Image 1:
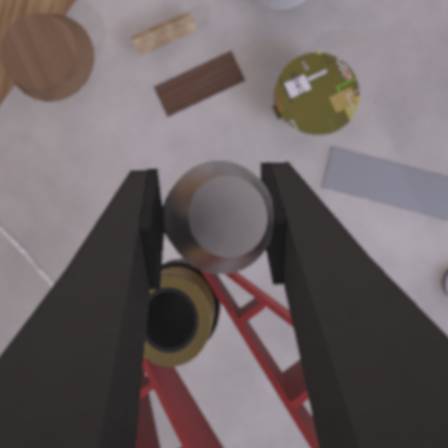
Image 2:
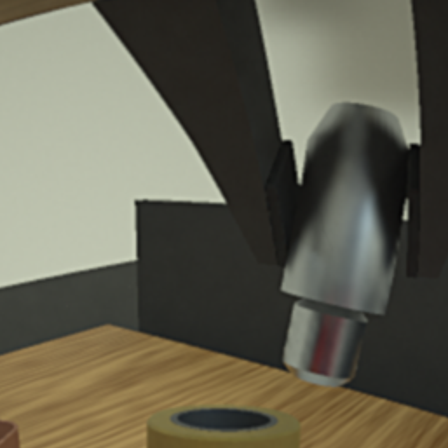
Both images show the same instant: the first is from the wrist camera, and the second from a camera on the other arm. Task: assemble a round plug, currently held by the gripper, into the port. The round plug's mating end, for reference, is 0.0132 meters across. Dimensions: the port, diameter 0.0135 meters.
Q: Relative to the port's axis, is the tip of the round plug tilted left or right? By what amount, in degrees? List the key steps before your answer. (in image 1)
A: Tip at [195, 215]
30 mm back along its center line: [211, 215]
If it were straight, that would be at [180, 214]
The difference has a component of 31.3 px right
At about 5.14 px/mm, that's 31.3 / 5.14 = 6.1 mm
Its back end leans asin(6.1 / 30) = 12° that way, so its tip points left
Answer: left, 12°
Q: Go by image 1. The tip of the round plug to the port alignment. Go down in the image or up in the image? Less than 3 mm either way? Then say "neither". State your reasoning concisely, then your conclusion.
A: Tip at [195, 215], port at [168, 319]
Gap along the axis ≈ 2.9 mm
Pushed straight in, it lands at [196, 215]
Its miss has a component of 104.4 px up in the image
Scale that way ≈ 4.02 px/mm
Offset = 104.4 / 4.02 = 26.0 mm
Answer: down
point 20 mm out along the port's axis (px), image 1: [153, 341]
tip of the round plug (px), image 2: [315, 378]
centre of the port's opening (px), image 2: [224, 418]
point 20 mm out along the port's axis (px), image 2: [225, 276]
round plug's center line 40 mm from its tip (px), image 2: [359, 154]
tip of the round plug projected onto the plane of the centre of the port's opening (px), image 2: [315, 394]
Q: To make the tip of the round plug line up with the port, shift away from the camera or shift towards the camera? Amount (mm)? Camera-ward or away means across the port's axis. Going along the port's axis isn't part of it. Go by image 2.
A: towards, 22.8 mm
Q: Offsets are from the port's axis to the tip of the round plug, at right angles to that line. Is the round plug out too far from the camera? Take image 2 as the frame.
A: Yes
